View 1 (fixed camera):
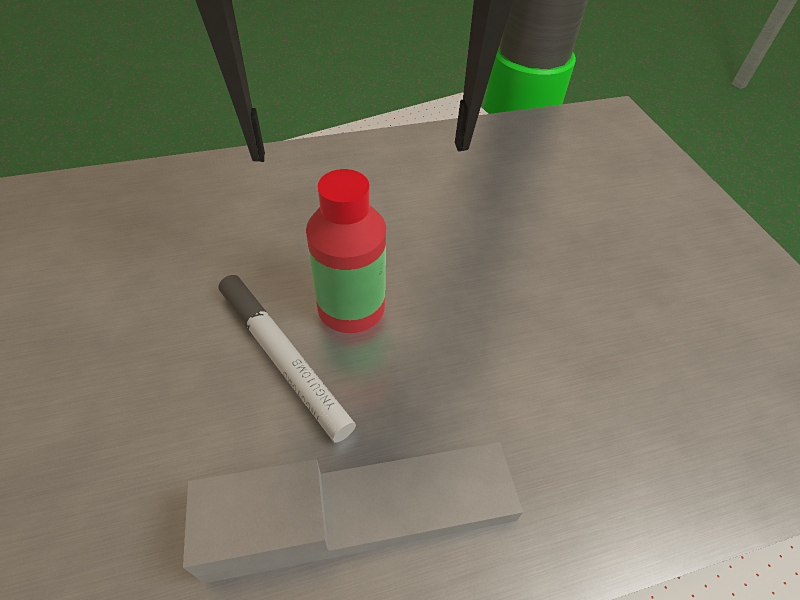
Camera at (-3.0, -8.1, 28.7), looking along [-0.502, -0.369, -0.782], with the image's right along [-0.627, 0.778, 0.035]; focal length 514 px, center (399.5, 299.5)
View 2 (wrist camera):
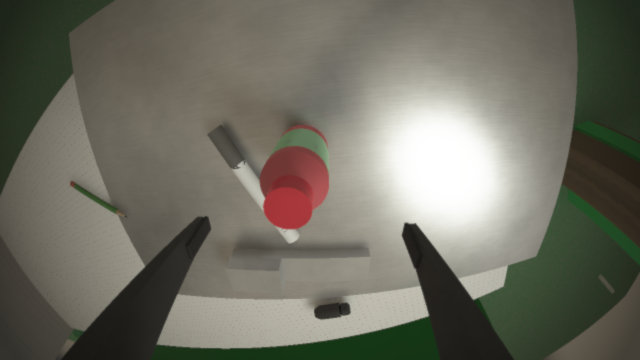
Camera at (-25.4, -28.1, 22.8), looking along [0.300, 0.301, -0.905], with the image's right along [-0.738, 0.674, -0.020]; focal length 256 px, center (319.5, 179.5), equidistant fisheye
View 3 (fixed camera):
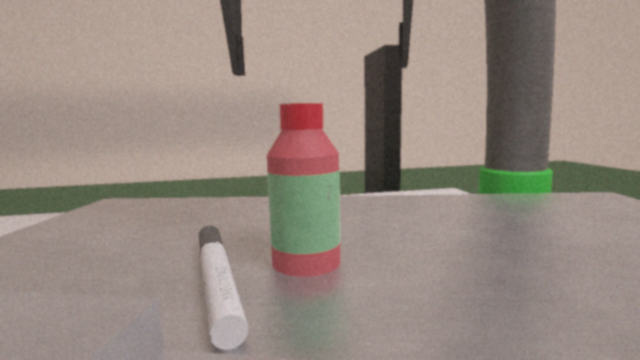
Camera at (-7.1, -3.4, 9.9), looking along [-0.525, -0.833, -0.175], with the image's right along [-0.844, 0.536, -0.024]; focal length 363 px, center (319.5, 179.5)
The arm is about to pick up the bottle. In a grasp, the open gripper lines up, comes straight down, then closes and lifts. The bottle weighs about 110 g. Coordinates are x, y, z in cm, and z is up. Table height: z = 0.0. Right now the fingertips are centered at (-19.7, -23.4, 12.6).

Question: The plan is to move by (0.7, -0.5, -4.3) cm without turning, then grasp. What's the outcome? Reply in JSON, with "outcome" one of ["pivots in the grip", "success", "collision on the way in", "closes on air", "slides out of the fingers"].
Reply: {"outcome": "success"}

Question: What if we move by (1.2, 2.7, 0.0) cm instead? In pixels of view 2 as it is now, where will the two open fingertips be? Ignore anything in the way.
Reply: (236, 263) and (409, 267)

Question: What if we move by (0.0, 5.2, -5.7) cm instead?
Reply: (292, 223) and (418, 224)

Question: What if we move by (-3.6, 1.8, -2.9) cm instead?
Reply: (288, 180) and (451, 184)

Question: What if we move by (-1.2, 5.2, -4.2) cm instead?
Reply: (302, 226) and (437, 226)

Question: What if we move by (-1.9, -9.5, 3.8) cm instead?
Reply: (49, 86) and (281, 35)

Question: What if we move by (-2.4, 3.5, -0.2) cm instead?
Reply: (289, 239) and (465, 238)

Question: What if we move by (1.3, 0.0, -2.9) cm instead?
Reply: (216, 207) and (373, 213)

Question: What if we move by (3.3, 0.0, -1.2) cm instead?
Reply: (191, 238) and (350, 248)
